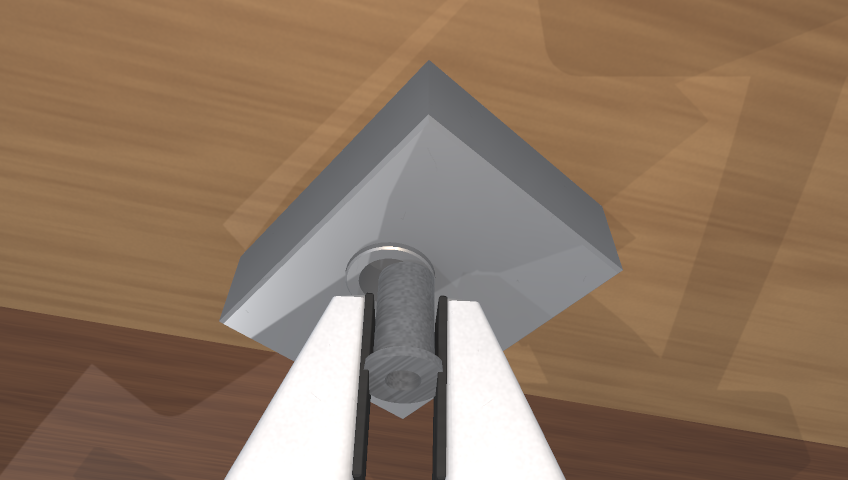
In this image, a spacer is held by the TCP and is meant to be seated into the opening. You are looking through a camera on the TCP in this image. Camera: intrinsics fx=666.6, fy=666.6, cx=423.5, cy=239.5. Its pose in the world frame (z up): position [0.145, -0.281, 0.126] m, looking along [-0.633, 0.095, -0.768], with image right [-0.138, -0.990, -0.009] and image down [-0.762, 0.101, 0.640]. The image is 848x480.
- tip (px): (406, 280)
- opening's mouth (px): (390, 282)
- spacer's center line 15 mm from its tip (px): (404, 339)
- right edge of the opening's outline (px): (421, 283)
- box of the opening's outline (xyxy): [358, 258, 421, 304]
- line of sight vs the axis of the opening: 44 deg
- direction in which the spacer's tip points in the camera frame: [0.01, -0.71, 0.71]
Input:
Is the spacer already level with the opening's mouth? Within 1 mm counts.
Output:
yes
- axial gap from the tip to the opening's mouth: 0.7 mm
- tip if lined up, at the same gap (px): (389, 284)
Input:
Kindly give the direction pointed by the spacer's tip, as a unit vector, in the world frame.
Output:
[0.09, -0.01, -1.00]
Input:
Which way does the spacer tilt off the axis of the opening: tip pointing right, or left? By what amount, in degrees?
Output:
0 deg
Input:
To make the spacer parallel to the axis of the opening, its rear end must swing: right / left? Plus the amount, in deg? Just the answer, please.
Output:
0 deg
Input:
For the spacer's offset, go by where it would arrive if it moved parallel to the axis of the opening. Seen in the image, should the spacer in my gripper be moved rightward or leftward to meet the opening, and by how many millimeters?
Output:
Leftward, 3.4 mm
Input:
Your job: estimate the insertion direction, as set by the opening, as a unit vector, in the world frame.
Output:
[0.00, 0.00, -1.00]
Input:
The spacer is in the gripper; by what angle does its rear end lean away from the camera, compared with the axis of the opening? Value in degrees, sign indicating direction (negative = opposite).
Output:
5
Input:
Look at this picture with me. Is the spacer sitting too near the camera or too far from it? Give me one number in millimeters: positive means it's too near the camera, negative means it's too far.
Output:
+1.3 mm
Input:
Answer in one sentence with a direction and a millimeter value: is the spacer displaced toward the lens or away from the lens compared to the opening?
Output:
It is displaced 1.3 mm toward the lens.
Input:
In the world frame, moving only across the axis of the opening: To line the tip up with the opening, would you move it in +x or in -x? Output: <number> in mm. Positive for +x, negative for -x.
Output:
-0.6
